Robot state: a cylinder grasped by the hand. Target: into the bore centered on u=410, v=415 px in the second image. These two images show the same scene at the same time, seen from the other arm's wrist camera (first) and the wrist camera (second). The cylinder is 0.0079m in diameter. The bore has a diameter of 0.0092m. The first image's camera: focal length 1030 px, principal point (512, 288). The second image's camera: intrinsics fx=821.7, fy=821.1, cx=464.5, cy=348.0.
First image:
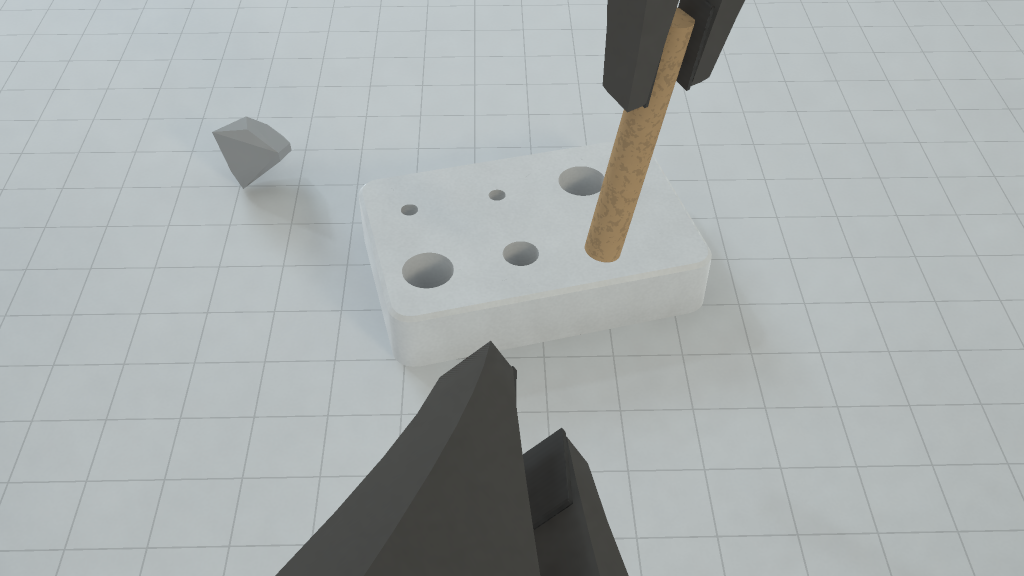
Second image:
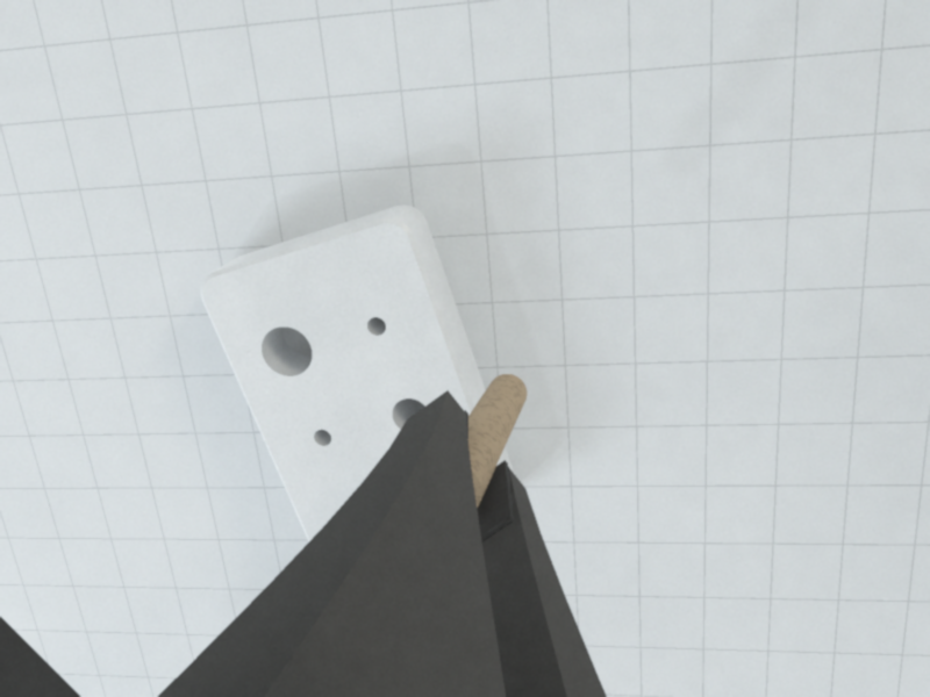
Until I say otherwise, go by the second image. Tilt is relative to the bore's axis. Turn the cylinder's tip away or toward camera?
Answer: toward
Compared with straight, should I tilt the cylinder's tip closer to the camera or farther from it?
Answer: Closer to the camera.
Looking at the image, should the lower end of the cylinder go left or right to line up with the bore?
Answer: Left
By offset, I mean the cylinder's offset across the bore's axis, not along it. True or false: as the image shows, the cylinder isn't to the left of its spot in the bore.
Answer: True
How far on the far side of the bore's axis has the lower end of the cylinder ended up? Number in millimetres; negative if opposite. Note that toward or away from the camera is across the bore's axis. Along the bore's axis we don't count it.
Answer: -26.4
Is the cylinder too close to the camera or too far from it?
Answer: Too close
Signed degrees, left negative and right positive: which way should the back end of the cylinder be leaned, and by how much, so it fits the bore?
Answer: +5.2°
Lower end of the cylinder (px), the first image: (602, 250)
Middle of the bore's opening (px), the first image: (520, 253)
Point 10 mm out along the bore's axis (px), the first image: (521, 223)
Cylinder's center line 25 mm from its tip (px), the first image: (631, 156)
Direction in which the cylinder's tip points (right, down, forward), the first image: [-0.17, 0.72, 0.67]
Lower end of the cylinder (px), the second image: (507, 392)
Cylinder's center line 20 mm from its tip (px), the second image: (492, 419)
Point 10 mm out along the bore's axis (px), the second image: (401, 433)
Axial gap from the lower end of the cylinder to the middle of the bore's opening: 25.9 mm
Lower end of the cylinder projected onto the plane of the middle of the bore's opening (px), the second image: (518, 348)
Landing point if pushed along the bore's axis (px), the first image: (595, 332)
